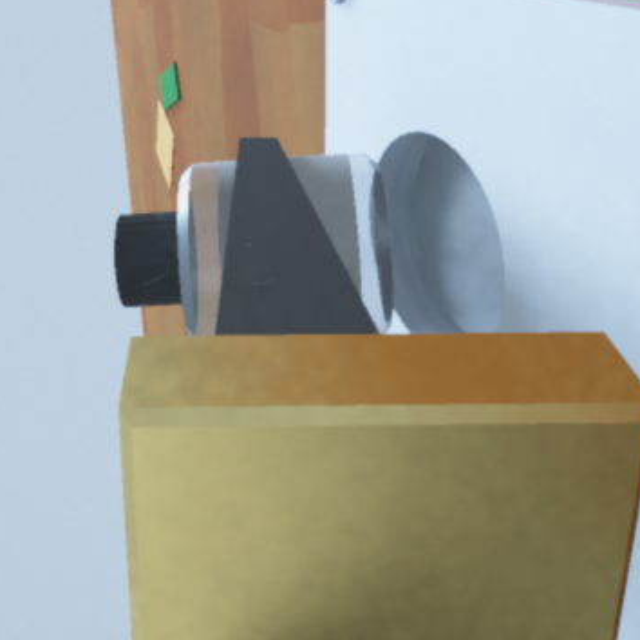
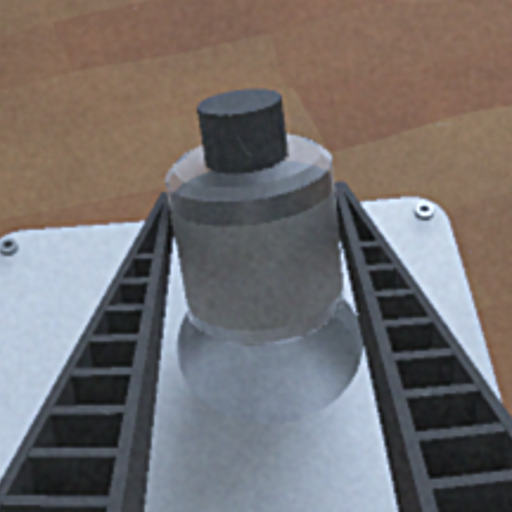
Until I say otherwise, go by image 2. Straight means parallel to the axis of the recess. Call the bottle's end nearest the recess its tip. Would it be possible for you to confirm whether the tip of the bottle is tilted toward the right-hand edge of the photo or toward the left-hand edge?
It is tilted toward the right-hand edge.
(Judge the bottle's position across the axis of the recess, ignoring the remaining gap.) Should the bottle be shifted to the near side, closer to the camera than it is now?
Yes
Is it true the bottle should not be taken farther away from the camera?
Yes
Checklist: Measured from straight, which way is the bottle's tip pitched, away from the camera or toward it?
The tip is pitched 25.2° toward the camera.
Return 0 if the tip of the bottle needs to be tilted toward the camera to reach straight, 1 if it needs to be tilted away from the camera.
1
